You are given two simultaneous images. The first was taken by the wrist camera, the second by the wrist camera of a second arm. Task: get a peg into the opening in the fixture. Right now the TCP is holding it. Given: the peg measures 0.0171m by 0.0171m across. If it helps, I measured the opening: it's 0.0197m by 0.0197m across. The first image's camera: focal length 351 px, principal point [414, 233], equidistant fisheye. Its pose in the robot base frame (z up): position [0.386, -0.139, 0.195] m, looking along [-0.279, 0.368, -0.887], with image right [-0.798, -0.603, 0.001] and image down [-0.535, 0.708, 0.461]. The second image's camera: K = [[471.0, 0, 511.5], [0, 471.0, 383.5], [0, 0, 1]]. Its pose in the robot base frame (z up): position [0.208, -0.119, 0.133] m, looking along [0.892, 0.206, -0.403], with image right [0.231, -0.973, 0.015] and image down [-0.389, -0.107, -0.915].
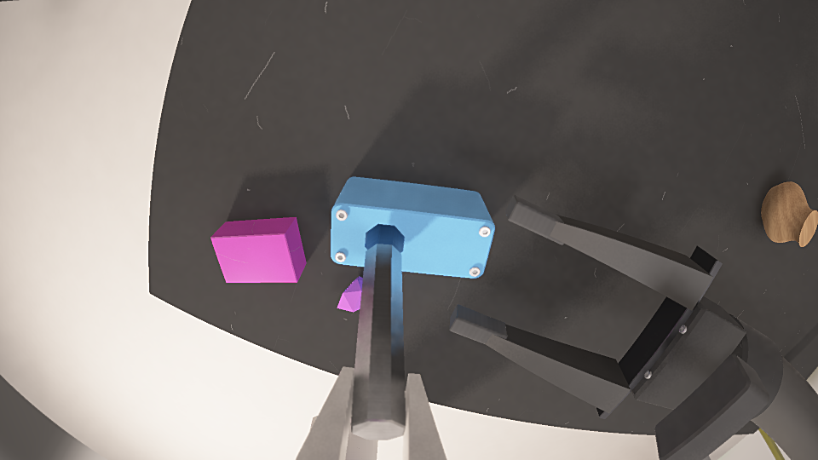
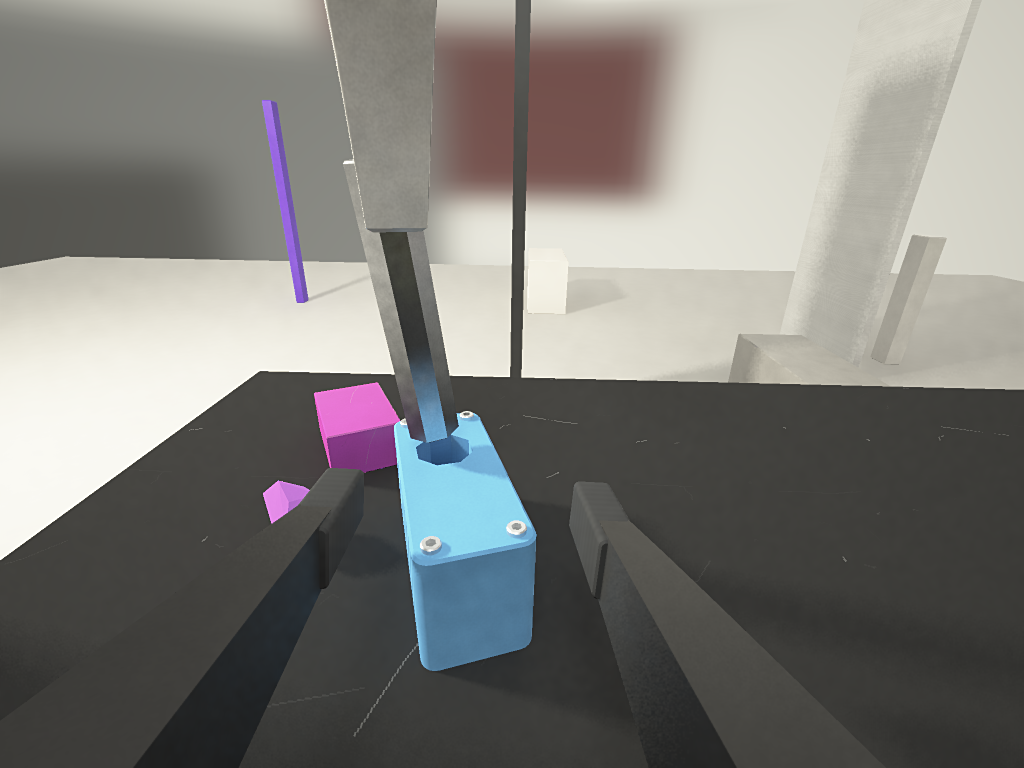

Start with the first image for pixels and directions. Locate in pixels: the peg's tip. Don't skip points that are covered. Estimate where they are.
[383, 257]
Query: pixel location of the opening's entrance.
[384, 242]
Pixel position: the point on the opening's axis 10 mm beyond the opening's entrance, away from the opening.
[383, 252]
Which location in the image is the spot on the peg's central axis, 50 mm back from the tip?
[380, 340]
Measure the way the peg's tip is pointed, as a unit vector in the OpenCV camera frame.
[-0.04, -0.58, 0.81]
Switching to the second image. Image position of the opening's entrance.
[444, 449]
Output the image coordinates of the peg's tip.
[433, 428]
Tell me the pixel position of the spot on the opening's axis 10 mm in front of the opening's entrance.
[443, 425]
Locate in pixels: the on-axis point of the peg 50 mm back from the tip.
[404, 292]
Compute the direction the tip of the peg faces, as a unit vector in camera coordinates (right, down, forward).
[0.09, 0.87, 0.49]
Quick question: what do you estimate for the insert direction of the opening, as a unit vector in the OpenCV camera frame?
[-0.02, 0.92, 0.40]
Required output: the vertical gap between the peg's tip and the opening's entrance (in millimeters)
9.3 mm
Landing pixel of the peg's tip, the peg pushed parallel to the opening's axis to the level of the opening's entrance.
[435, 450]
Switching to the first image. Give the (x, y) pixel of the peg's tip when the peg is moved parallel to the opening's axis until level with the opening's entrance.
[384, 248]
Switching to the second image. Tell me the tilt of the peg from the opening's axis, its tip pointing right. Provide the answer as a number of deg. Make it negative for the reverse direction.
7
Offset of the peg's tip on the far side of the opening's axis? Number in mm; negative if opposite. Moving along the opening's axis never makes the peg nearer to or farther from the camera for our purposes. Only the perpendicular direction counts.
-0.7
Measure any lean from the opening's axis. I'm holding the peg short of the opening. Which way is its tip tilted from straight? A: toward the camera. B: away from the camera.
B
